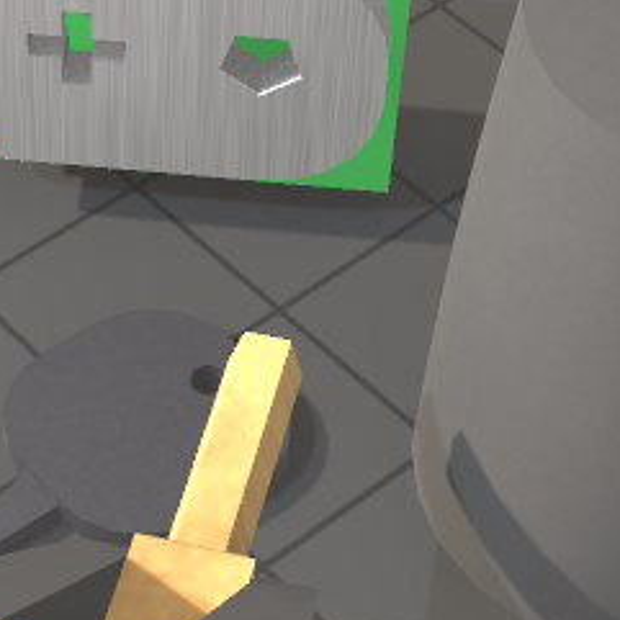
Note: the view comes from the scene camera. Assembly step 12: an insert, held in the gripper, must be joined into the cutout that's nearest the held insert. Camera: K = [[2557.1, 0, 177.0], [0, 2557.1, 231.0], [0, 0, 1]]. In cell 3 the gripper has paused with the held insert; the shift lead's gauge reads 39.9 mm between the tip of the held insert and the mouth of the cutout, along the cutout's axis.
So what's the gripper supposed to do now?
Swing the insert's rear end 8.7 deg right and 3.9 deg away from the camera, pivoting on its leading end. Shift the insert 3.8 mm left. Then push it straight in.
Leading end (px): [266, 358]
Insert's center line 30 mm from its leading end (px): [187, 601]
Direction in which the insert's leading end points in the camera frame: [0.25, -0.65, 0.72]
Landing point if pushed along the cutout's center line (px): [296, 67]
